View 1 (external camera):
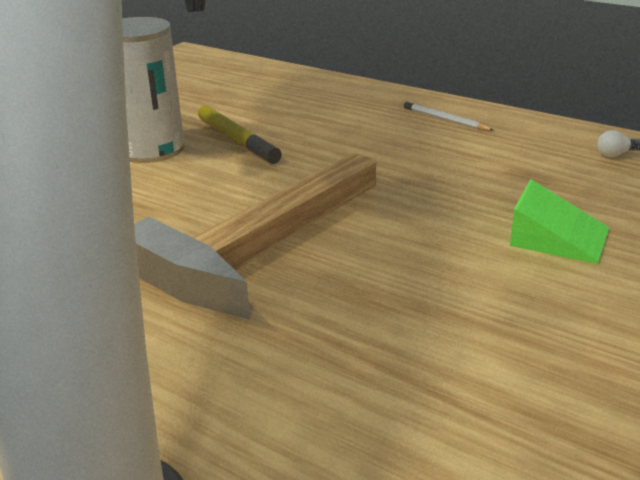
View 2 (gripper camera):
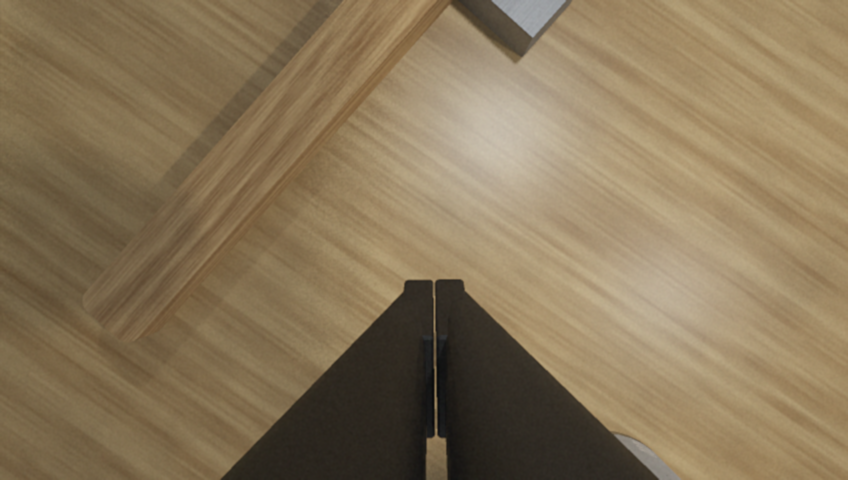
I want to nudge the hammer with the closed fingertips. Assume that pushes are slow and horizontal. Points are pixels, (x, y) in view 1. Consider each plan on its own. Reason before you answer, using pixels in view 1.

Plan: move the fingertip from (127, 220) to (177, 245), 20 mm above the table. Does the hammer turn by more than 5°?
Center of mass: (189, 258)
Looking along the push, its line passes 2 mm left of the center of mass.
That leaves almost no lever to turn it.
Answer: No

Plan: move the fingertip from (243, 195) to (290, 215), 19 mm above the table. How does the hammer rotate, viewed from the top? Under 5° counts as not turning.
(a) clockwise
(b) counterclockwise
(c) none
Center of mass: (189, 258)
Looking along the push, its line passes 89 mm left of the center of mass.
Pushing on the left turns it clockwise.
Answer: a

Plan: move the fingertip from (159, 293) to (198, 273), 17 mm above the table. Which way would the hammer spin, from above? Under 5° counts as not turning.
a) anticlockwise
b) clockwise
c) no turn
Center of mass: (189, 258)
Looking along the push, its line passes 22 mm right of the center of mass.
Pushing on the right turns it counterclockwise.
Answer: a

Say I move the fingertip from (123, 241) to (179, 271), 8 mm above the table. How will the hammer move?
Center of mass: (189, 258)
Looking along the push, its line passes 10 mm right of the center of mass.
Pushing on the right turns it counterclockwise.
Answer: It slides, and turns counterclockwise by about 10° (seen from above).

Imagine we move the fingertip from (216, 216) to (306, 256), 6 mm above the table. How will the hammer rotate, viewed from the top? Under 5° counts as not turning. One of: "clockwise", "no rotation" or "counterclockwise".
Center of mass: (189, 258)
Looking along the push, its line passes 66 mm left of the center of mass.
Pushing on the left turns it clockwise.
Answer: clockwise

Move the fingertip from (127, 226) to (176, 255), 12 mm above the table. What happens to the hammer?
Center of mass: (189, 258)
Looking along the push, its line passes 1 mm right of the center of mass.
That leaves almost no lever to turn it.
Answer: It slides along with almost no turn.
